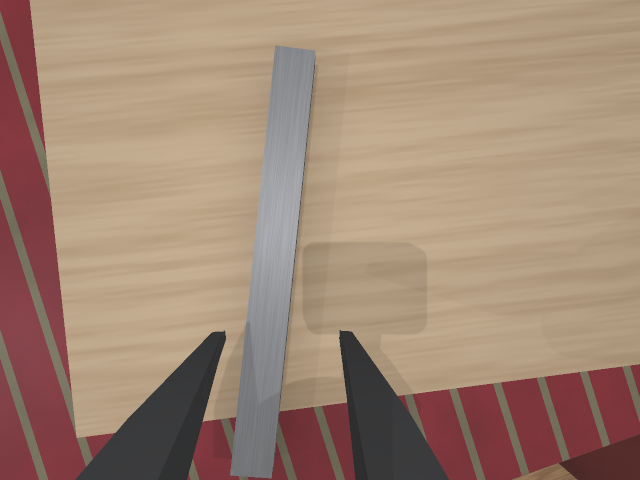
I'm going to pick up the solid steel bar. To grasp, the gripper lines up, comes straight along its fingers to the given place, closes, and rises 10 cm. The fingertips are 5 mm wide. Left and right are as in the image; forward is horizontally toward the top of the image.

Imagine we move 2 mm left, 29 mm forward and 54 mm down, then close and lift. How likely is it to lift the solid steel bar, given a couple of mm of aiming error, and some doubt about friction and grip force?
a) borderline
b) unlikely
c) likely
c

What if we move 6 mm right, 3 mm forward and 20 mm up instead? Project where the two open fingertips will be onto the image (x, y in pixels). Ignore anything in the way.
[228, 341] and [358, 340]

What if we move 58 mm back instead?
[225, 468] and [339, 466]
